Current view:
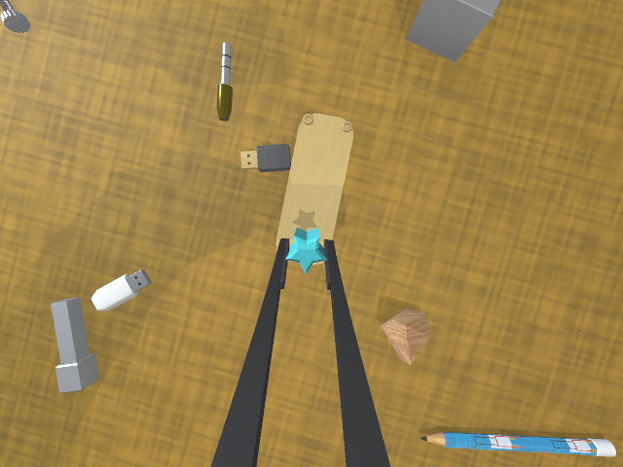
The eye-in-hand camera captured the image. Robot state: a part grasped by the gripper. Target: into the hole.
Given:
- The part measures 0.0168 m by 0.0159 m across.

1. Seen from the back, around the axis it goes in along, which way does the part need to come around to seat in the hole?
Clockwise
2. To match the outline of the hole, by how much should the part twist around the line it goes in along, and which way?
Clockwise, 10.0°.
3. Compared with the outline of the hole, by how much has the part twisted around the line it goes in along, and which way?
Anticlockwise, 10.0°.
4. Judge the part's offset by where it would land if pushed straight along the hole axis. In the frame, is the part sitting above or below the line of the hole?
Below
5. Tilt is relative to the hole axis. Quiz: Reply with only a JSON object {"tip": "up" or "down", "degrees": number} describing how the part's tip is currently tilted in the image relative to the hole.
{"tip": "up", "degrees": 5.0}
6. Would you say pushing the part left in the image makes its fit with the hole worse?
No
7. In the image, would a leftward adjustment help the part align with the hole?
Yes
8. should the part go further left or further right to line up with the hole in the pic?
further left
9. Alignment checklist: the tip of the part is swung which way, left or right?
left
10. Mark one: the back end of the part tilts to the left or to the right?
right
